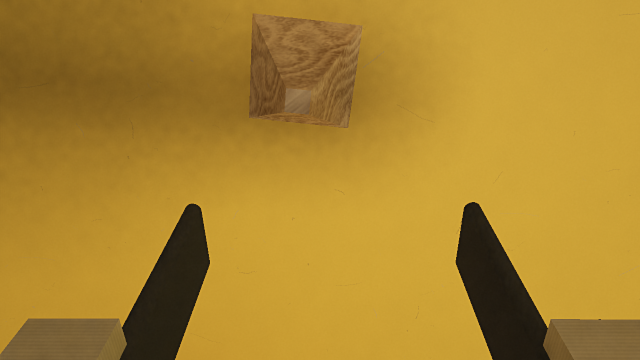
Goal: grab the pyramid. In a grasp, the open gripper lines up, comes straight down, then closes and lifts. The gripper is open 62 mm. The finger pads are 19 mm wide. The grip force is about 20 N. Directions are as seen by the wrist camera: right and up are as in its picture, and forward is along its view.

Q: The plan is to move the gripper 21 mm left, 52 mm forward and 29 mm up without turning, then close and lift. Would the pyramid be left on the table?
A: Yes.
